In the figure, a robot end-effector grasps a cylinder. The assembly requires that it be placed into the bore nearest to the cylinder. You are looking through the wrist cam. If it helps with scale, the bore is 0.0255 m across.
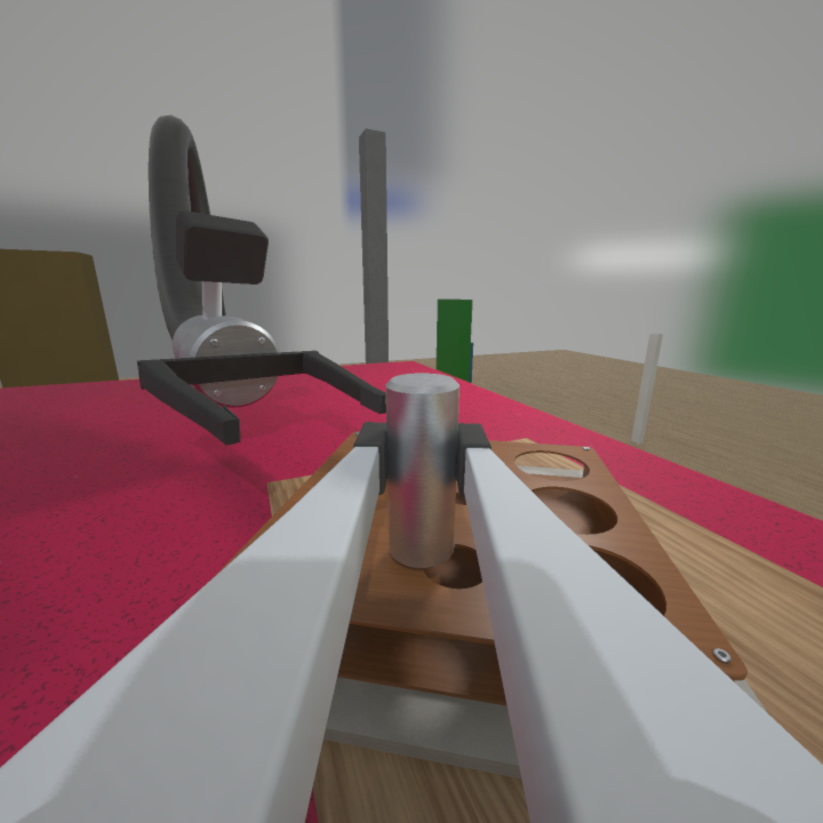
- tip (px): (421, 550)
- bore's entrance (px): (455, 564)
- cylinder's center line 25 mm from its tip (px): (421, 492)
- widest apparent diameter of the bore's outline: 68 px
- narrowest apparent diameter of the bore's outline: 45 px
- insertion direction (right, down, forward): [-0.01, 0.96, 0.28]
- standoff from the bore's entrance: 2.5 mm
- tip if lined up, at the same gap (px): (455, 558)
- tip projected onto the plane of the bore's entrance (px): (421, 555)
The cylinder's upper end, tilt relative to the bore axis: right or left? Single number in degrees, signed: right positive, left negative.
0
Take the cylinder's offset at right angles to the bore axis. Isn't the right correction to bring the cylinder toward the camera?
Yes
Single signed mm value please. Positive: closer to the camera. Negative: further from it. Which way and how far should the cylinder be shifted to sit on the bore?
4.2
